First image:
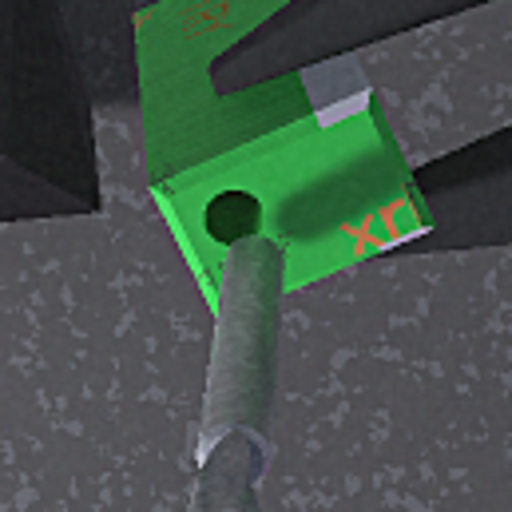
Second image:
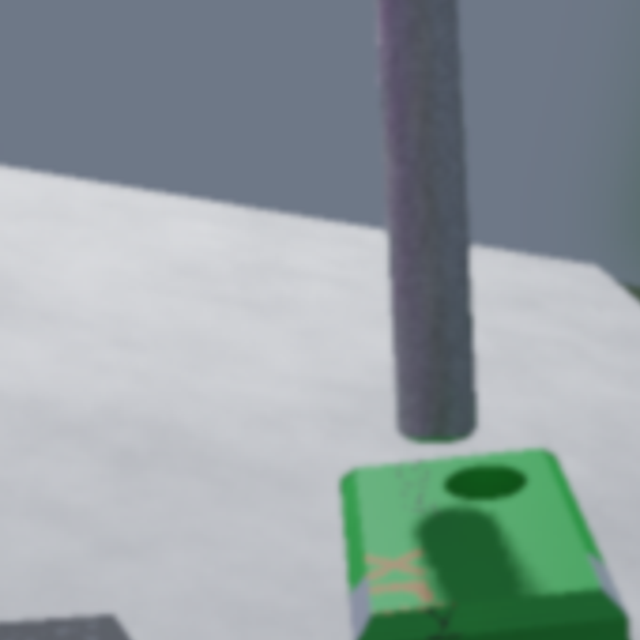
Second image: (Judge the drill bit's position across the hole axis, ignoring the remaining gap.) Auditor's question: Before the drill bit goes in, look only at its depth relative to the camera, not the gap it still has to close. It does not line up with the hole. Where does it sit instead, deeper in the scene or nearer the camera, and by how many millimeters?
Nearer the camera, 0.8 mm

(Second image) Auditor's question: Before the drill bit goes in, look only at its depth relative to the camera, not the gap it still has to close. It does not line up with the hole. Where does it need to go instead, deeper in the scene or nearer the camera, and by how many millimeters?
Deeper in the scene, 0.8 mm

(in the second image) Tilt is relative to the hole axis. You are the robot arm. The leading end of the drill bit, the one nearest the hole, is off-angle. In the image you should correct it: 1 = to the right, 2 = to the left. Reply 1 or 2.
1

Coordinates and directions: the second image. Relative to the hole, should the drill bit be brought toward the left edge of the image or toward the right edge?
It should be brought toward the right edge.

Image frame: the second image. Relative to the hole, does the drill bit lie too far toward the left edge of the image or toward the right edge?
It lies too far toward the left edge.

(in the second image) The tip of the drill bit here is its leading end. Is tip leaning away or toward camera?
toward
